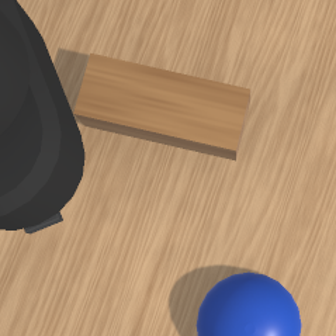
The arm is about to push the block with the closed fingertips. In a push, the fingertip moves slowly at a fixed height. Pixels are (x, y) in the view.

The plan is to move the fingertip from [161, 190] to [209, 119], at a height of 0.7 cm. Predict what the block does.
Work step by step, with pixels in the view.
In the view, it goes mostly up.
The center of mass is at [165, 108].
The push's line passes right of the center of mass.
Pushing up, right of the center of mass, turns it counterclockwise.
Answer: It slides, and turns counterclockwise by about 35° (seen from above).
